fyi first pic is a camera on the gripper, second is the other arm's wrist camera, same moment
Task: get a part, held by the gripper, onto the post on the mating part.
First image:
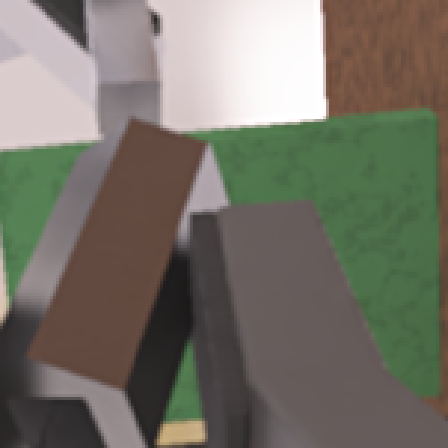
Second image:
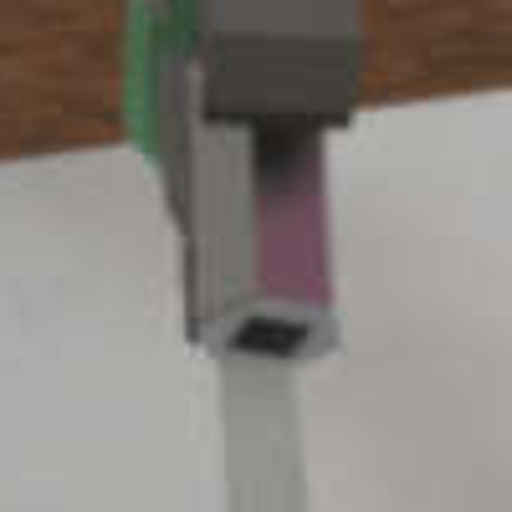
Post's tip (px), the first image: (129, 108)
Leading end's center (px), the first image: (154, 180)
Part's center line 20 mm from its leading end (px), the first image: (97, 329)
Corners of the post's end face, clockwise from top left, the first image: (96, 83), (162, 79), (161, 133), (97, 136)
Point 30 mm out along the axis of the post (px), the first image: (156, 325)
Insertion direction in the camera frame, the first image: [-0.05, -0.61, 0.79]
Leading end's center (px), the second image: (269, 337)
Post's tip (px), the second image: (254, 387)
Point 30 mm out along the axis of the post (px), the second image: (236, 189)
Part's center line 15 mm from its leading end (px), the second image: (263, 206)
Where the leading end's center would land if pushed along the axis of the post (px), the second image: (276, 401)
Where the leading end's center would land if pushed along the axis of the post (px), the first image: (146, 124)

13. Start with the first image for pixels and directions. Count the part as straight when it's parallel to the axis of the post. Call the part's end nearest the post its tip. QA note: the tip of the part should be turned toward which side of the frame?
Left

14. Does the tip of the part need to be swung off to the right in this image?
No.

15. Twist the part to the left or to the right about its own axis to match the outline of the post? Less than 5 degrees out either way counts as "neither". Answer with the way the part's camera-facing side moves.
Right

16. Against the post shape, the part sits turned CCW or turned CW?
CCW

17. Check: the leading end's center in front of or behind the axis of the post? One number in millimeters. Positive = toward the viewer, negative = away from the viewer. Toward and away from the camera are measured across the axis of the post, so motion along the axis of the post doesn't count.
-2.2

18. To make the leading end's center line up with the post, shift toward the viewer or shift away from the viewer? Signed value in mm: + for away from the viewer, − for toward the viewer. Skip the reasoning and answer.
-2.2

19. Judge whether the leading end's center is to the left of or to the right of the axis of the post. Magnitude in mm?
1.5 mm right

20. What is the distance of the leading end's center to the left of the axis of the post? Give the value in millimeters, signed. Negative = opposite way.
-1.5

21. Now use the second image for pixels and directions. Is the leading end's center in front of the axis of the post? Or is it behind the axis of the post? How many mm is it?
1.9 mm behind

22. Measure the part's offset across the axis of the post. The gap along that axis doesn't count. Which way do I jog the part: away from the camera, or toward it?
toward

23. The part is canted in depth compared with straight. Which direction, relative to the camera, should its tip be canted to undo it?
Toward the camera
